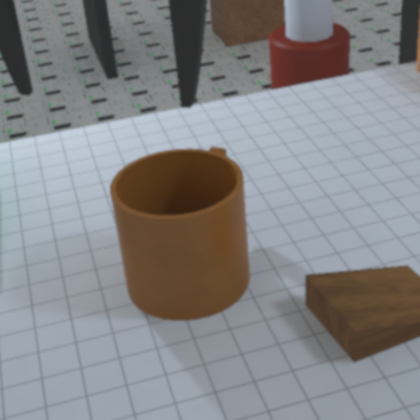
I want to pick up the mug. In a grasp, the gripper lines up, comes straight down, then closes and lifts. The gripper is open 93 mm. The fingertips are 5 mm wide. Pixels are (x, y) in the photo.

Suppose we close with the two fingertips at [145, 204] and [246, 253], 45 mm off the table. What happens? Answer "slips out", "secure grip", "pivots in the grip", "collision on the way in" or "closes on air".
collision on the way in
